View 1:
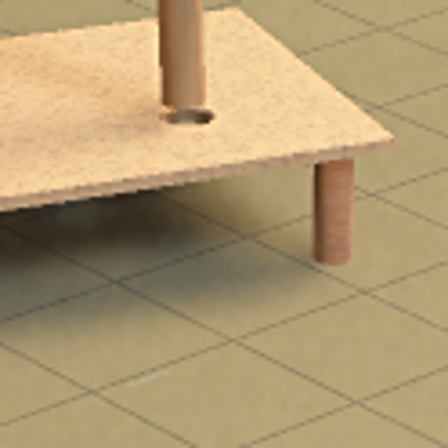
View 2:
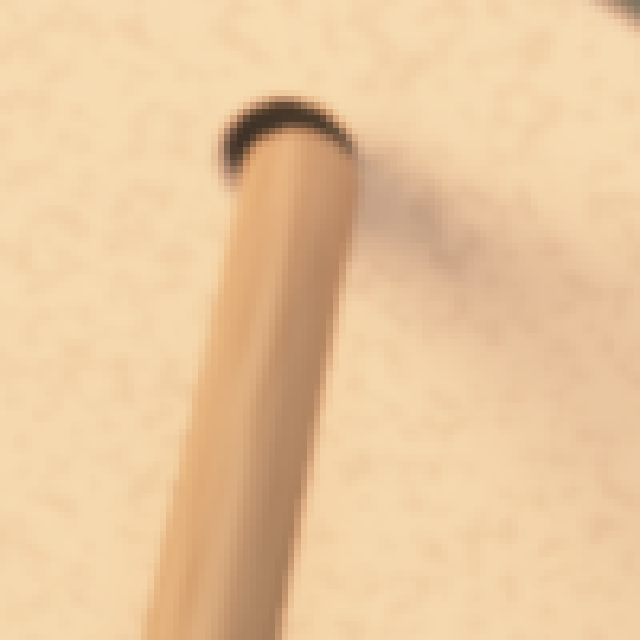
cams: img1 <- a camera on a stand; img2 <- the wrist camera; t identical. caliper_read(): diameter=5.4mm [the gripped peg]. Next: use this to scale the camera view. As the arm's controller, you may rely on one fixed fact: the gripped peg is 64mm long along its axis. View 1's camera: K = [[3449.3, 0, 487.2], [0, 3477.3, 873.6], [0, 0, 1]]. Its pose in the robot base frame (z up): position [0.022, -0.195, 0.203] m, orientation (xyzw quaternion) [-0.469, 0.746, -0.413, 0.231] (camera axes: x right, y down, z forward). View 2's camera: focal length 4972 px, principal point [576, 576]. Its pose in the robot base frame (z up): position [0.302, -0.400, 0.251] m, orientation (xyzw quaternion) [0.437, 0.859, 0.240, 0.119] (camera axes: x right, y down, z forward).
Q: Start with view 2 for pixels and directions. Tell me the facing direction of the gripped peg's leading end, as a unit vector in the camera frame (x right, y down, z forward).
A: [0.05, -0.58, 0.81]
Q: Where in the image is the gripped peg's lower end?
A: [300, 182]
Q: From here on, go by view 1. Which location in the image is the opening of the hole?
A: [187, 115]
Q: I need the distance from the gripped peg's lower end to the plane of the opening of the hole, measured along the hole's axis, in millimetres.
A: 1.9 mm
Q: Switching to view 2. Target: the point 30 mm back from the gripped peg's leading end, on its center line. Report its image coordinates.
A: [226, 561]
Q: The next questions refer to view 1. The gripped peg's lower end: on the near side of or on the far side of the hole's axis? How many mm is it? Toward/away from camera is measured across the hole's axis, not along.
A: near side, 0.5 mm
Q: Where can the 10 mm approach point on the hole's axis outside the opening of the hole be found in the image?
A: [187, 35]
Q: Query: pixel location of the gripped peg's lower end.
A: [183, 102]
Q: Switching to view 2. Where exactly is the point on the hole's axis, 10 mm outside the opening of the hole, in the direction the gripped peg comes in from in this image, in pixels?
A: [277, 262]
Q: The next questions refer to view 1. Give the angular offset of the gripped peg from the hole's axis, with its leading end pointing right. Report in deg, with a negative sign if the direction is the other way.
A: 2
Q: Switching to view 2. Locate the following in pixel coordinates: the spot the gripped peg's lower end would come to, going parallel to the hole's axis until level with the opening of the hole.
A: [302, 163]
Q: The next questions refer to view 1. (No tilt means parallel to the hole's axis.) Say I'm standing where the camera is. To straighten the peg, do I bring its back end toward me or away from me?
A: Toward
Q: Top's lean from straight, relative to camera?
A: 5° away from the camera.
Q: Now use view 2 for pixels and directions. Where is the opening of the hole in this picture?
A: [287, 161]
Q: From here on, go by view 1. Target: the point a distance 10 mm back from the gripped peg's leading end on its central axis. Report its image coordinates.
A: [180, 19]
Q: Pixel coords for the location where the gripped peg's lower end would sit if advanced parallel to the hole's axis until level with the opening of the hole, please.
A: [183, 117]
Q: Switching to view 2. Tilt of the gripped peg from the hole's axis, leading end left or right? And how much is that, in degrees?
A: right, 3 deg
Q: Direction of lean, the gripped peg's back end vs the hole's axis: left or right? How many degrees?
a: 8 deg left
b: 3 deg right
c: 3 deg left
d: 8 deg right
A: c
